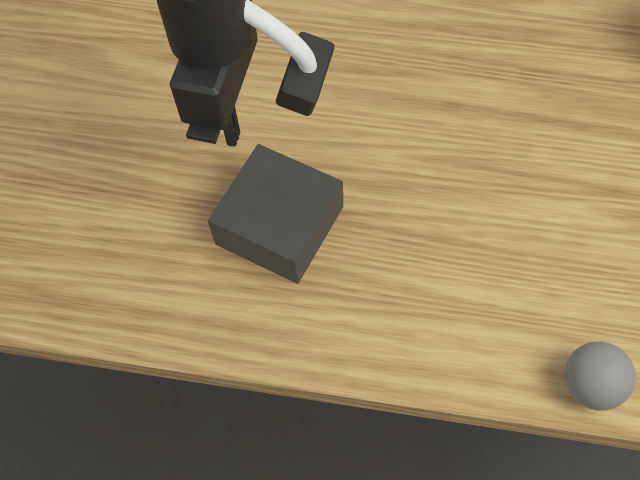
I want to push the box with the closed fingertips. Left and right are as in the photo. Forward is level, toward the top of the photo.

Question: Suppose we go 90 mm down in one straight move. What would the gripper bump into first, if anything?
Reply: The box
